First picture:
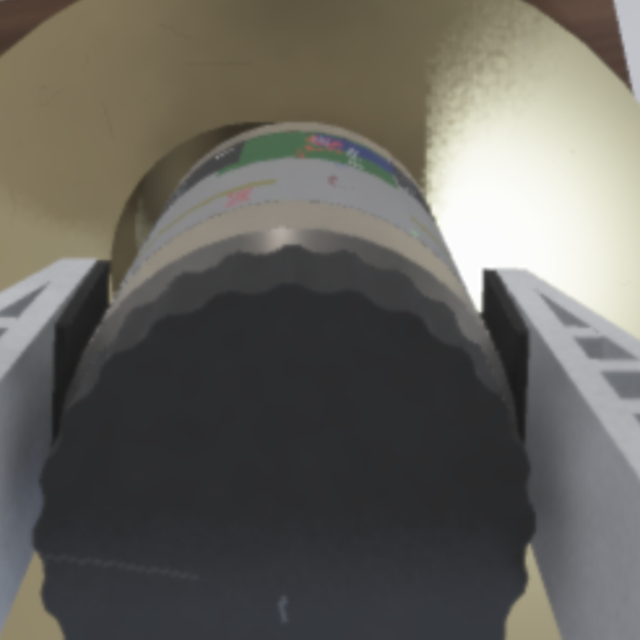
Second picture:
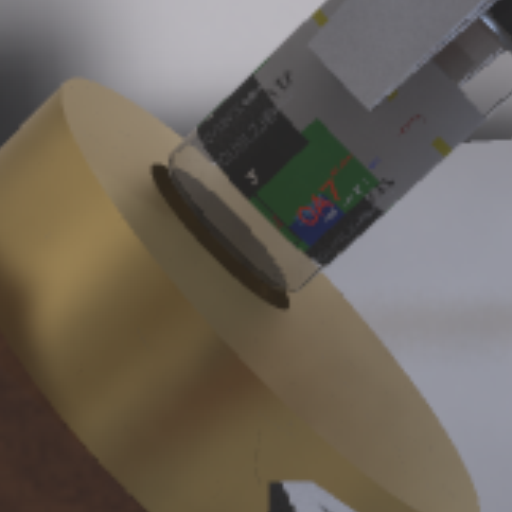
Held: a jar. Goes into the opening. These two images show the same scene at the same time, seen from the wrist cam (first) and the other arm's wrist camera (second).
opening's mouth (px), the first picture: (258, 266)
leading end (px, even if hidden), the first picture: (298, 261)
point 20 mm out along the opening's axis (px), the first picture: (251, 308)
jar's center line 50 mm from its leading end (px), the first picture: (293, 387)
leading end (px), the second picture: (229, 228)
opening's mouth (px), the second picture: (221, 235)
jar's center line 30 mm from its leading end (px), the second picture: (330, 131)
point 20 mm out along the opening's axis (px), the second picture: (290, 170)
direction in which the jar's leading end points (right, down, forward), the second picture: [-0.71, 0.67, 0.19]
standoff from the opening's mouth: 1.2 mm
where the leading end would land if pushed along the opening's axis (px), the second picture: (225, 231)
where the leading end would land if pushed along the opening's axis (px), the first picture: (298, 258)

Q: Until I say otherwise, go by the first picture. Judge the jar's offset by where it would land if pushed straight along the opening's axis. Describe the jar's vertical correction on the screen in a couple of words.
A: Move it down

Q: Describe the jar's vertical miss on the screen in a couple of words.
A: Too far up

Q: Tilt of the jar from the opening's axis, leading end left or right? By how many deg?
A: 0 degrees

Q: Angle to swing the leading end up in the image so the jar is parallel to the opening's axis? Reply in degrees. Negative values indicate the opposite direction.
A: 0
